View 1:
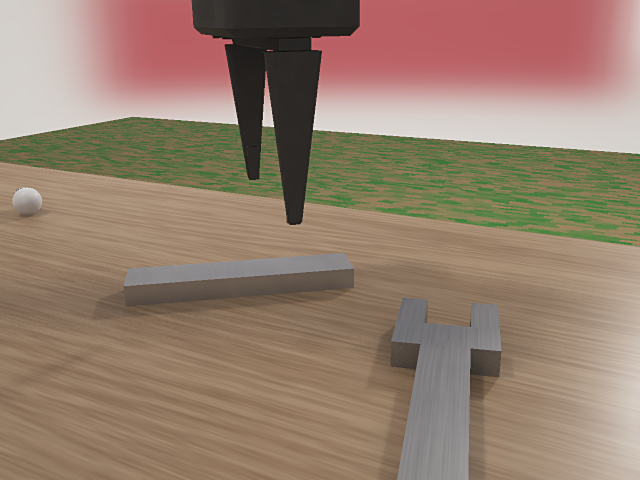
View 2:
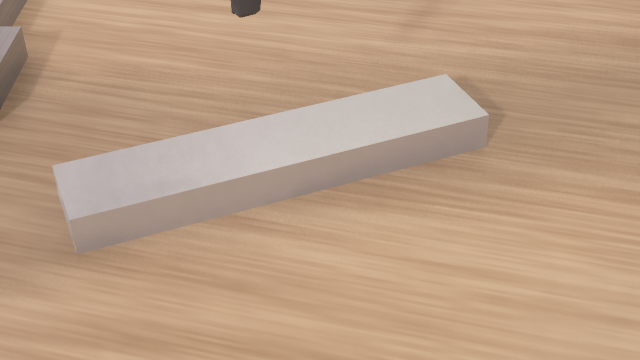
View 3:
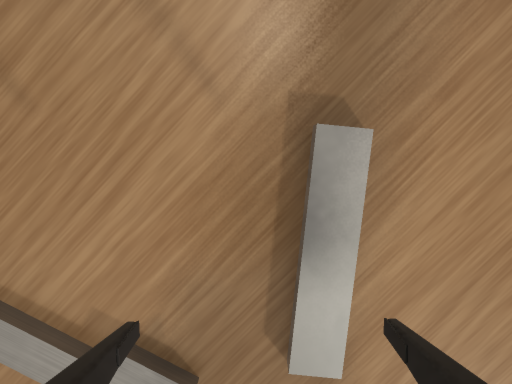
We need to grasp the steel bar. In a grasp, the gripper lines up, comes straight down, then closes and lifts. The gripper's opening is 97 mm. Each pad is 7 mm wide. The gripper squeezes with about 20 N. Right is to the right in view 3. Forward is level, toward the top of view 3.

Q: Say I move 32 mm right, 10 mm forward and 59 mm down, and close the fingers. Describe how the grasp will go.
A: It's held firmly, and lifts cleanly.

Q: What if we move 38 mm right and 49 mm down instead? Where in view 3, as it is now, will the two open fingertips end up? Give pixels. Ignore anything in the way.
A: [240, 284] and [421, 282]

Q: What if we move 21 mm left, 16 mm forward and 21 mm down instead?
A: [107, 271] and [321, 268]

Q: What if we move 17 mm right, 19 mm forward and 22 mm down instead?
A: [192, 265] and [405, 262]

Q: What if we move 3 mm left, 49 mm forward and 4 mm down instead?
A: [132, 204] and [377, 201]

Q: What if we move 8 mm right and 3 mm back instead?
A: [160, 336] and [403, 333]
